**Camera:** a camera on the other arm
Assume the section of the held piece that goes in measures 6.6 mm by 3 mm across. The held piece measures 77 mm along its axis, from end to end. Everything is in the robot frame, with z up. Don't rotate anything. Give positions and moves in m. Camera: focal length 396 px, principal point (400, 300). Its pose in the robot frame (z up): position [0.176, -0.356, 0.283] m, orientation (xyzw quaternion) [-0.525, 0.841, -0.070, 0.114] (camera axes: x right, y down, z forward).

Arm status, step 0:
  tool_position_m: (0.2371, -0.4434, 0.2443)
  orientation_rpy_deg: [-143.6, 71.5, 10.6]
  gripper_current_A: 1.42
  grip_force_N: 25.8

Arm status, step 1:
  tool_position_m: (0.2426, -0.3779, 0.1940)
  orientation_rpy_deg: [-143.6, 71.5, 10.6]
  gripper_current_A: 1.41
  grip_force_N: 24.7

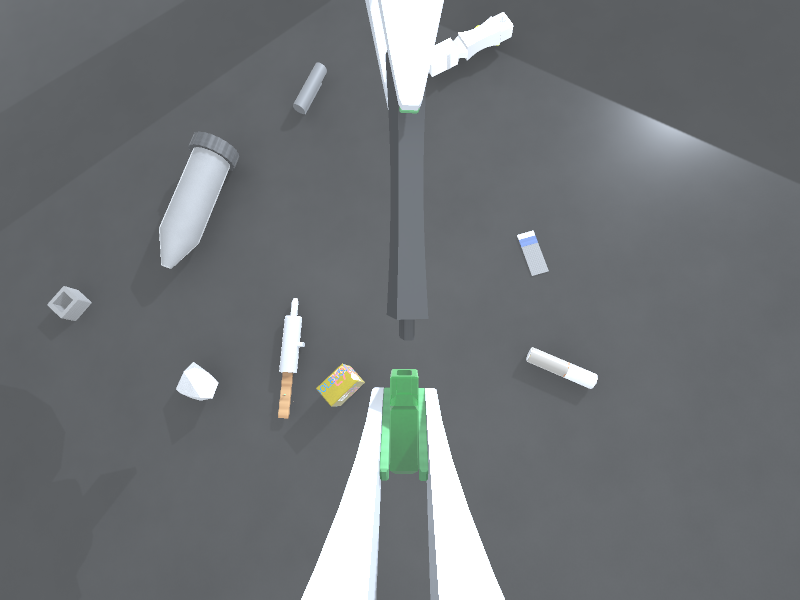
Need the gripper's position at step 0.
(0.2371, -0.4434, 0.2443)
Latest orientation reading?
[-143.6, 71.5, 10.6]
